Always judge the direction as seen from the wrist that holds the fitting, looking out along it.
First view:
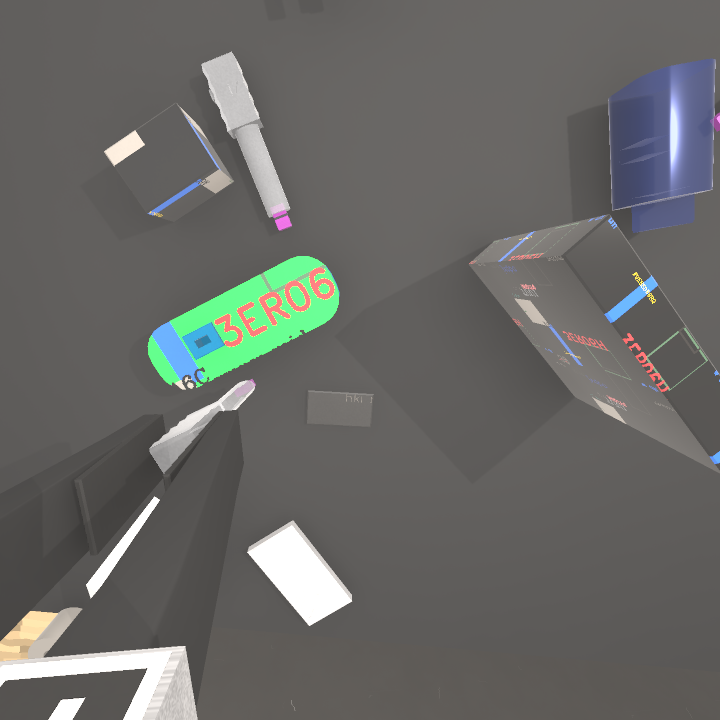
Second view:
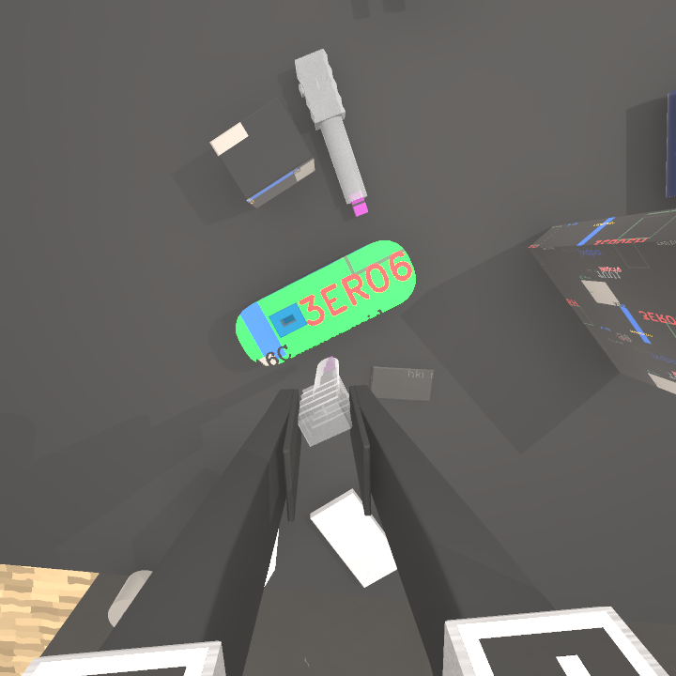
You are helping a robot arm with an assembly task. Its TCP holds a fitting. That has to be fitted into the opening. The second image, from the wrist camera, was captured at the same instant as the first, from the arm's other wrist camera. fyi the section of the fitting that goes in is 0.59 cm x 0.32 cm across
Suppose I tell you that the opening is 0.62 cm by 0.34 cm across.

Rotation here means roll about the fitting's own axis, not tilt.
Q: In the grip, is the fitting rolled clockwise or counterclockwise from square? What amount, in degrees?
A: Counterclockwise, 24°

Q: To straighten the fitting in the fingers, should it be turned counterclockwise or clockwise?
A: Clockwise
